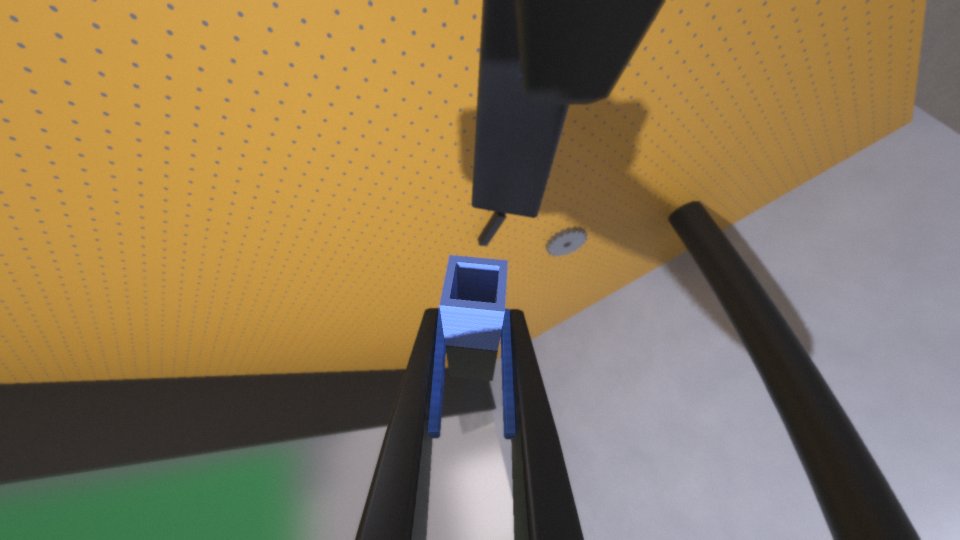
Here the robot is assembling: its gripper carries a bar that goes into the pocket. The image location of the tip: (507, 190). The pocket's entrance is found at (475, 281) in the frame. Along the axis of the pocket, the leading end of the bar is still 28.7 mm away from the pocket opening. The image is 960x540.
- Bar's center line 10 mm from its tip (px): (518, 131)
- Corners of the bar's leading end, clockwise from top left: (481, 165), (541, 175), (537, 218), (470, 207)
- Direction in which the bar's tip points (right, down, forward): [-0.06, 0.58, 0.81]

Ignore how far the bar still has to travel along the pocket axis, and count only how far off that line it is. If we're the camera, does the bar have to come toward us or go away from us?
away from us

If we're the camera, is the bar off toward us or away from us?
toward us
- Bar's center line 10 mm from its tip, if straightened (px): (515, 130)
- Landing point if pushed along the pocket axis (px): (495, 291)
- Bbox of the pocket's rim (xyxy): [449, 261, 499, 303]

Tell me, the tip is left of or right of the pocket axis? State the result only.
Right

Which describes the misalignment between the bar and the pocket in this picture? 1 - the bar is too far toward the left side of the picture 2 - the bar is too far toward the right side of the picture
2

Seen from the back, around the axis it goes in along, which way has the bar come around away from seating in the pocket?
Clockwise

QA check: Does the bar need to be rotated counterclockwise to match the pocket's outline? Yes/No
Yes
